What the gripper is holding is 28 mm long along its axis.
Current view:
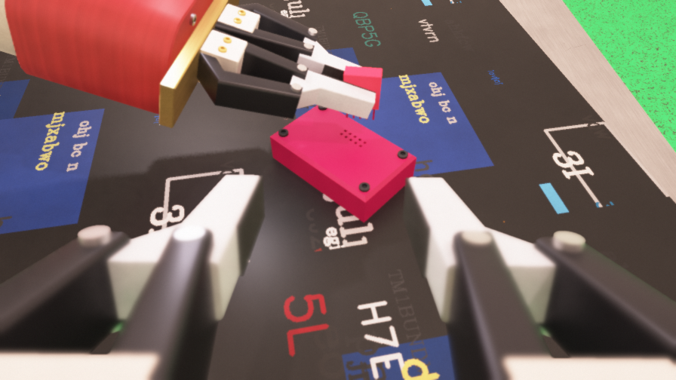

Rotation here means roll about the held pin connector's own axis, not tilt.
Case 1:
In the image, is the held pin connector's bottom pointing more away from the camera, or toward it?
away
